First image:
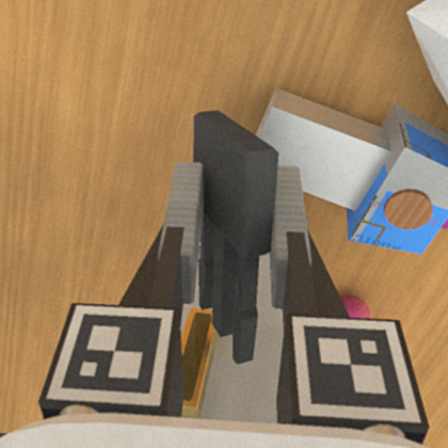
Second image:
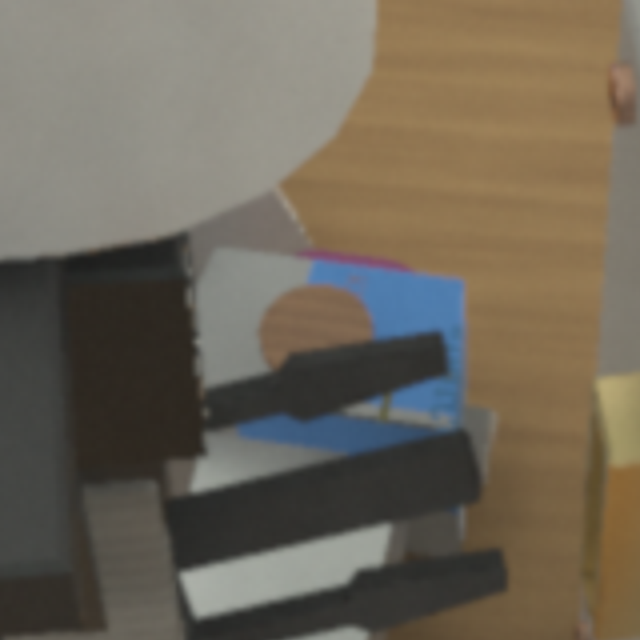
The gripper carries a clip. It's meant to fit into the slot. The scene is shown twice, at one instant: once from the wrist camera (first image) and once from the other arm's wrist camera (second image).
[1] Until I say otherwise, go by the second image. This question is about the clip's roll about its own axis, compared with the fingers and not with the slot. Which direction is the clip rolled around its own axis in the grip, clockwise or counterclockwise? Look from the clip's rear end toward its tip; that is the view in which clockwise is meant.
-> Counterclockwise

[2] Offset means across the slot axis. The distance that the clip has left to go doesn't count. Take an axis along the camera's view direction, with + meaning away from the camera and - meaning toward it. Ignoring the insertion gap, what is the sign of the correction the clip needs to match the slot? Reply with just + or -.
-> -

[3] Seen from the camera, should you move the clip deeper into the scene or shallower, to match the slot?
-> Shallower

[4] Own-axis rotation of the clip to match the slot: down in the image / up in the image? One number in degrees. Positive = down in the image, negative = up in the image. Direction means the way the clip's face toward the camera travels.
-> 34

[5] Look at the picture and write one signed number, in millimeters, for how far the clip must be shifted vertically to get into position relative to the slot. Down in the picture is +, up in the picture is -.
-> +6.1 mm

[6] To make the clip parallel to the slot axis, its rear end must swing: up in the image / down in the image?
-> Up

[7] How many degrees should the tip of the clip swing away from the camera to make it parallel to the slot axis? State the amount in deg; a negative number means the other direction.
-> 9

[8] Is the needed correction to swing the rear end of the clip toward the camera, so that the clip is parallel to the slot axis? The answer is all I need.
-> Yes
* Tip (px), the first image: (224, 330)
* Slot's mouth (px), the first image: (193, 352)
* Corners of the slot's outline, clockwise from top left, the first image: (194, 311), (212, 314), (191, 401), (170, 398)
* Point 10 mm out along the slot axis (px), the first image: (192, 324)
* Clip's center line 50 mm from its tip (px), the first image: (232, 136)
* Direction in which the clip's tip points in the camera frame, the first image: [-0.02, 0.95, 0.31]
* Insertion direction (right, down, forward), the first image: [0.02, 0.88, 0.47]
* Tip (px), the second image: (476, 463)
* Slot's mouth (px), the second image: (592, 521)
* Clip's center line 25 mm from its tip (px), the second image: (197, 530)
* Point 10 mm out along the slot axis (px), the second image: (474, 538)
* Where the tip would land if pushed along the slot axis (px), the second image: (576, 449)
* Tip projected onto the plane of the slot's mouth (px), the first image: (224, 354)
